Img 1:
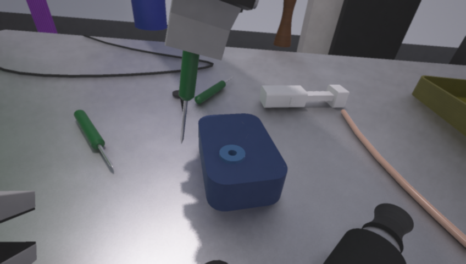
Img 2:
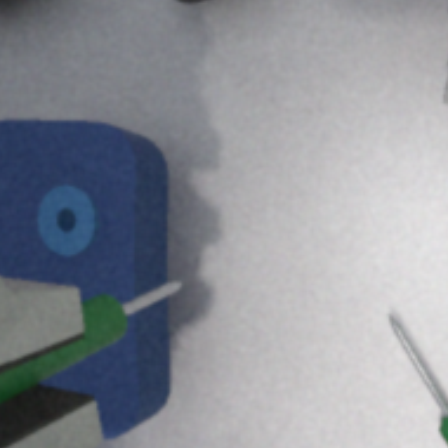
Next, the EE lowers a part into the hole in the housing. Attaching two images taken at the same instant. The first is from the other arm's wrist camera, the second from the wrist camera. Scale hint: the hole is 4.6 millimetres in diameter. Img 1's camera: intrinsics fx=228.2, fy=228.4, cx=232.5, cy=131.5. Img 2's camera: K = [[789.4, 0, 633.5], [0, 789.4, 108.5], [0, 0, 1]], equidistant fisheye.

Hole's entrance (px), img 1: (232, 152)
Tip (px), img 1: (181, 143)
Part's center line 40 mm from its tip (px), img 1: (189, 67)
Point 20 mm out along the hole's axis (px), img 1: (235, 119)
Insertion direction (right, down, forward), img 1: [-0.07, 0.83, 0.56]
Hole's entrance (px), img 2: (65, 220)
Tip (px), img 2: (181, 282)
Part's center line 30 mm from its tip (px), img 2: (95, 323)
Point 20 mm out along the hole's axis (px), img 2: (15, 217)
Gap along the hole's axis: 0 mm
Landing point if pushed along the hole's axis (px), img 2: (181, 282)
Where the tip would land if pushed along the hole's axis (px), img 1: (181, 144)

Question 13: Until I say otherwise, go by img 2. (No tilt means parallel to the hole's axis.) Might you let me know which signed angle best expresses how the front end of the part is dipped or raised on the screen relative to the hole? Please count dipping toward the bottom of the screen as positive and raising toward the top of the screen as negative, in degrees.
-8.7°

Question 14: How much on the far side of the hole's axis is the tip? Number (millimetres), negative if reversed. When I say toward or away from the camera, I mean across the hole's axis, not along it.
-25

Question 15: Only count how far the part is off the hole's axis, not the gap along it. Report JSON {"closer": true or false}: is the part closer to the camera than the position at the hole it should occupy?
{"closer": true}

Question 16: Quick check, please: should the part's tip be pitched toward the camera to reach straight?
No
